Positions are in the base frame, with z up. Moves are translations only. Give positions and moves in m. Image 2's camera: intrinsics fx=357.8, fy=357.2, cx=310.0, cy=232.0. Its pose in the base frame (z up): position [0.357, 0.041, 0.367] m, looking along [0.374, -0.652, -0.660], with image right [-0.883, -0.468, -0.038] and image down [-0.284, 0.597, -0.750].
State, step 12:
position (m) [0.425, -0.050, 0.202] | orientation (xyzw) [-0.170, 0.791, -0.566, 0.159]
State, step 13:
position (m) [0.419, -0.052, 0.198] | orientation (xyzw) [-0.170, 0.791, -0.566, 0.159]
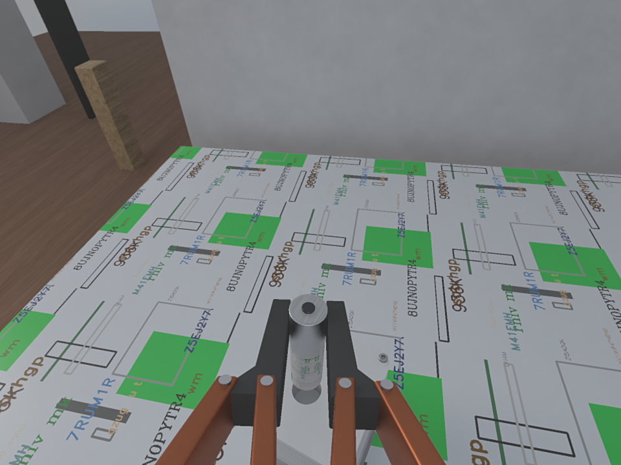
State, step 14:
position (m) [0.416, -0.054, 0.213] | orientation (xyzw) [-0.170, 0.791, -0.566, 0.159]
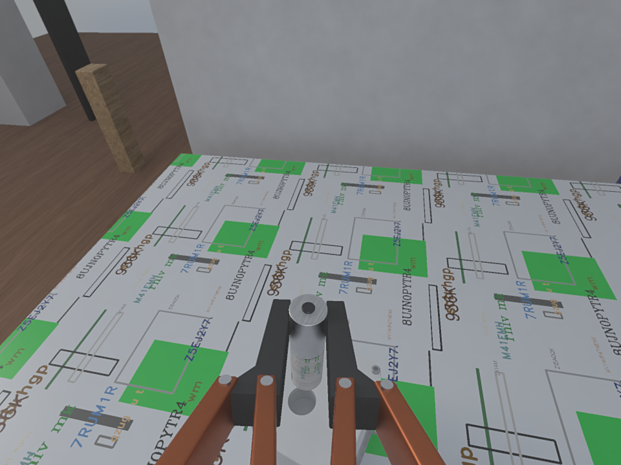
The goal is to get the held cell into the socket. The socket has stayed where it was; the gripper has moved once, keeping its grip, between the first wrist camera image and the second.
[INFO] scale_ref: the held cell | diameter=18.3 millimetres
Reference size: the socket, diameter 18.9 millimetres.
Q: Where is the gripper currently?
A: [0.416, -0.054, 0.213]
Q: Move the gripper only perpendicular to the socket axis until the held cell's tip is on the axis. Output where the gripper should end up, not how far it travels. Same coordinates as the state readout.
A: [0.421, -0.053, 0.213]
